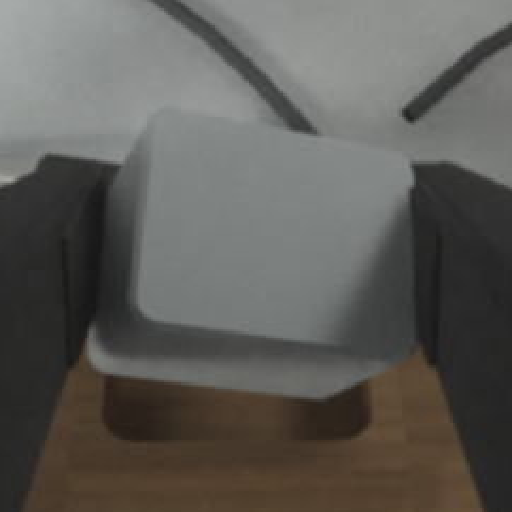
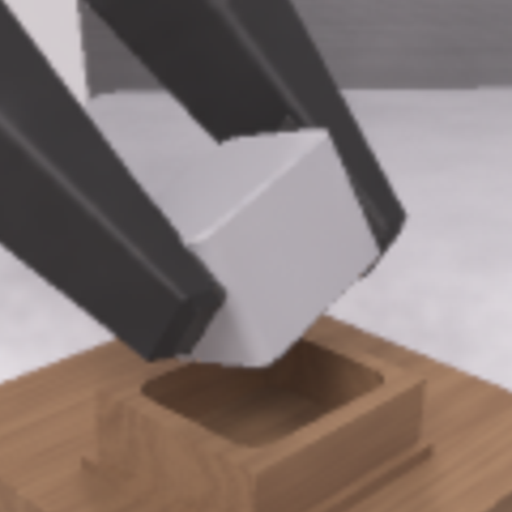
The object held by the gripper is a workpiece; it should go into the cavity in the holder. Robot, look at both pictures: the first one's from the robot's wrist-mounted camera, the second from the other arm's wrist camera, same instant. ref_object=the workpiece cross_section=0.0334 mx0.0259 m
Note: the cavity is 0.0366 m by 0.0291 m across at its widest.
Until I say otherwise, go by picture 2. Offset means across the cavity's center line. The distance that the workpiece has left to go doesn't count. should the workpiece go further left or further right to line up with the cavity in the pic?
further left

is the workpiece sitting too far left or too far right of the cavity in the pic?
too far right

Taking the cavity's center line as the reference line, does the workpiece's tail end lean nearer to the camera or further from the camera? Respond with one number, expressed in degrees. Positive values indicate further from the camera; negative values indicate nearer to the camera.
-2.8

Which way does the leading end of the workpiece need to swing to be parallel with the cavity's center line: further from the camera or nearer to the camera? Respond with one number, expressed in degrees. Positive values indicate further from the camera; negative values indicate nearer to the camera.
-2.8

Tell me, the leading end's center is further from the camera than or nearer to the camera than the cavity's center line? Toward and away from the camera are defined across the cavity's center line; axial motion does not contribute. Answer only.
Further

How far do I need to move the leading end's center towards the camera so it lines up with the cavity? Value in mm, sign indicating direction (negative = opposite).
2

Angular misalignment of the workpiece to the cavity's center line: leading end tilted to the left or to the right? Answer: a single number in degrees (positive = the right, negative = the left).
26.5

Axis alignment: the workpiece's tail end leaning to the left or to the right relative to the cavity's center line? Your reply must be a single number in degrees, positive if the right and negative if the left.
-26.5
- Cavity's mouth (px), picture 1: (237, 345)
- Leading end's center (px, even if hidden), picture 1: (220, 289)
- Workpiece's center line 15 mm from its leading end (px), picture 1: (258, 254)
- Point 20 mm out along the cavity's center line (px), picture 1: (235, 260)
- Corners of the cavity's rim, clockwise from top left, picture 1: (117, 263), (358, 262), (375, 440), (98, 441)
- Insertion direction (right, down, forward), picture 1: [0.01, 0.70, 0.72]
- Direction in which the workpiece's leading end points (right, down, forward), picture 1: [-0.32, 0.41, 0.85]
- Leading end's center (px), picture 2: (276, 306)
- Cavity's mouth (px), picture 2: (265, 383)
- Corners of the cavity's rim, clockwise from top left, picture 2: (128, 388), (274, 325), (395, 378), (254, 454)
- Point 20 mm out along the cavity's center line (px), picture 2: (270, 277)
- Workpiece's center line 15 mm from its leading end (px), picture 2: (238, 231)
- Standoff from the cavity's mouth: 14 mm
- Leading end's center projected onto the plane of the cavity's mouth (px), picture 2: (272, 379)
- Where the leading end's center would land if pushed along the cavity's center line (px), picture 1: (223, 347)
